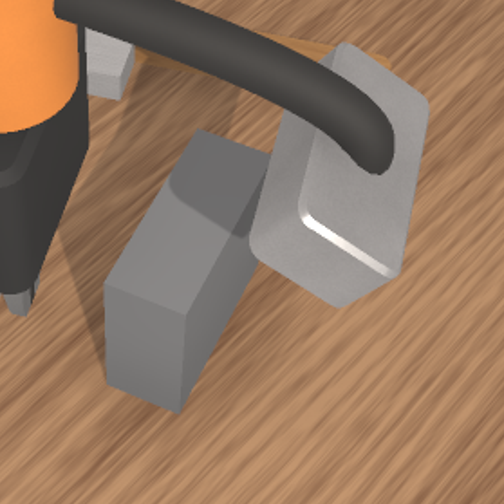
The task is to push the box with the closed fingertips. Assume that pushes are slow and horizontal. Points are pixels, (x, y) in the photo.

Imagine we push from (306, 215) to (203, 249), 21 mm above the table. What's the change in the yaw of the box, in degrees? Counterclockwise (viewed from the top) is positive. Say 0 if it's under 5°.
30
